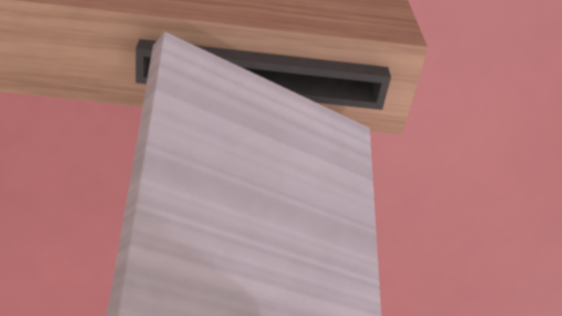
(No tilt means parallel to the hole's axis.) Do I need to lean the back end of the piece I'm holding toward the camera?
Yes.
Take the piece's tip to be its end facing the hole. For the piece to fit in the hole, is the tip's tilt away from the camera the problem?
No
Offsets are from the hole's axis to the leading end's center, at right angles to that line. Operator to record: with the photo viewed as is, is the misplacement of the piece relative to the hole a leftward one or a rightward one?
Rightward
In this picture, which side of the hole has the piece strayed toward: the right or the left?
It has strayed toward the right.
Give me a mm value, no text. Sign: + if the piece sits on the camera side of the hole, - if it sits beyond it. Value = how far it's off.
2.0
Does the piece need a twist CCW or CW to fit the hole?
It needs a 29.1° twist CCW.
